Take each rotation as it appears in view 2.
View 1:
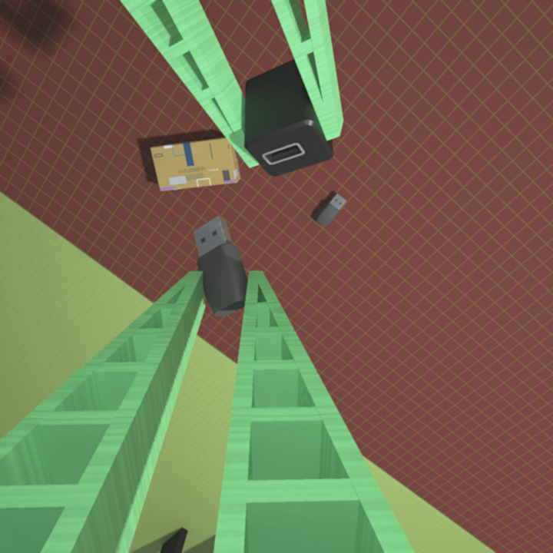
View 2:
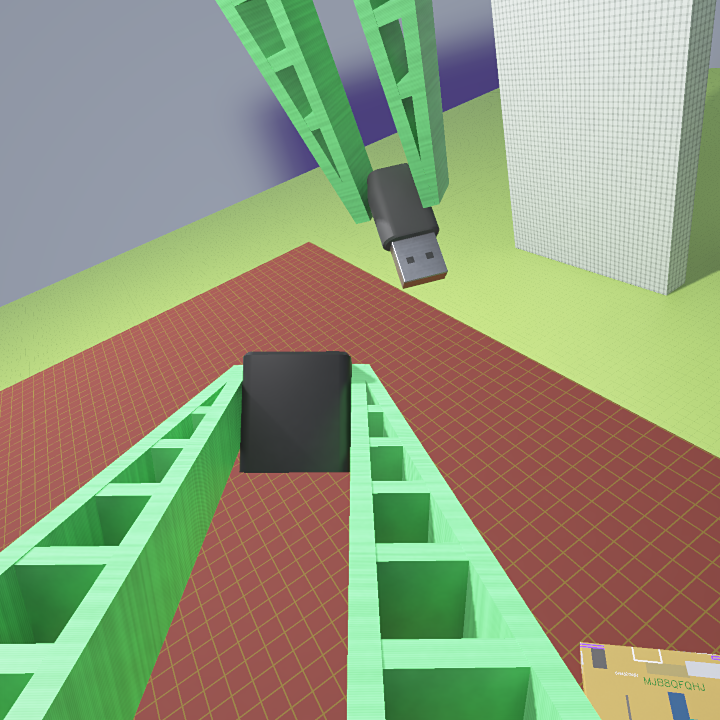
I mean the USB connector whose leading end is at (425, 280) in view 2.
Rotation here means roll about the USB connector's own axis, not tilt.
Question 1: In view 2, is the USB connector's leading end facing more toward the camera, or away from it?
toward
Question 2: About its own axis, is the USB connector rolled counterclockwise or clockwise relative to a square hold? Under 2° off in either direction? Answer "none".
clockwise
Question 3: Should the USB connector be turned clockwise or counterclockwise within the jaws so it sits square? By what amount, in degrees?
counterclockwise, 32°
